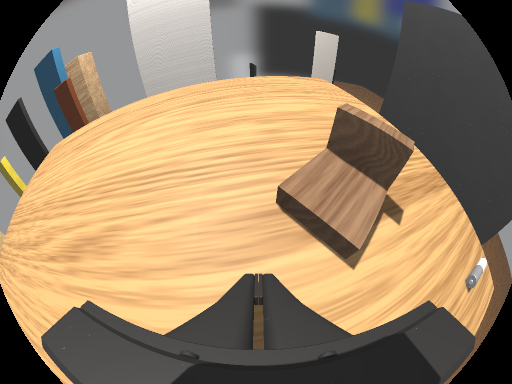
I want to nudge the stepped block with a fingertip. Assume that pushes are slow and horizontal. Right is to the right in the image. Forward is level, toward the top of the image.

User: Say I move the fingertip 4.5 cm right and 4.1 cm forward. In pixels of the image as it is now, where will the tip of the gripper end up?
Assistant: (326, 208)

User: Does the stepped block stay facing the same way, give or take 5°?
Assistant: Yes
